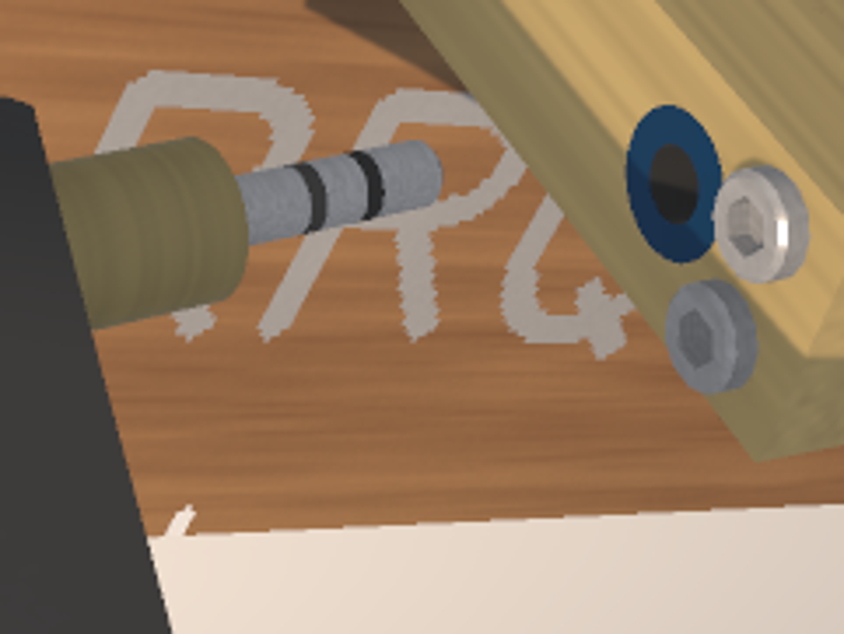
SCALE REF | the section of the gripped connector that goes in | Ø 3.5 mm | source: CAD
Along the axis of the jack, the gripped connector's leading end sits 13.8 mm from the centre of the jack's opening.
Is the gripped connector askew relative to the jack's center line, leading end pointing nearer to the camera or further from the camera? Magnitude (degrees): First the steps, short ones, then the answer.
Leading end at (428, 171)
20 mm back along its center line: (94, 241)
If it were straight, that would be at (74, 214)
The difference has a component of 14.9 px nearer to the camera
At about 9.06 px/mm, that's 14.9 / 9.06 = 1.6 mm
Its rear end leans asin(1.6 / 20) = 5° that way, so its leading end points further from the camera
Answer: 5° further
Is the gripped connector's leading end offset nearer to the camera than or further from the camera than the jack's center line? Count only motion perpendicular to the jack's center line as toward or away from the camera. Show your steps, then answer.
Leading end at (428, 171), jack at (674, 184)
Gap along the axis ≈ 13.8 mm
Pushed straight in, it lands at (643, 145)
Its miss has a component of 25.4 px further from the camera
Scale that way ≈ 11.32 px/mm
Offset = 25.4 / 11.32 = 2.2 mm
Answer: further
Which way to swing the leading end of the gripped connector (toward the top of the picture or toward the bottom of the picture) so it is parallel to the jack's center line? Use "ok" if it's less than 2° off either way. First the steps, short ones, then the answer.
Leading end at (428, 171)
20 mm back along its center line: (94, 241)
If it were straight, that would be at (74, 214)
The difference has a component of 29.7 px toward the bottom of the picture
At about 21.32 px/mm, that's 29.7 / 21.32 = 1.4 mm
Its rear end leans asin(1.4 / 20) = 4° that way, so its leading end points toward the top of the picture
Answer: down
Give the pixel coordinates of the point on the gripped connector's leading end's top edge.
(423, 147)
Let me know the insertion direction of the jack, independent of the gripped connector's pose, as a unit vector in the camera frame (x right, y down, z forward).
[0.85, -0.05, 0.52]
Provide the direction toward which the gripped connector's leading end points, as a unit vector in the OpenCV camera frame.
[0.80, -0.11, 0.59]
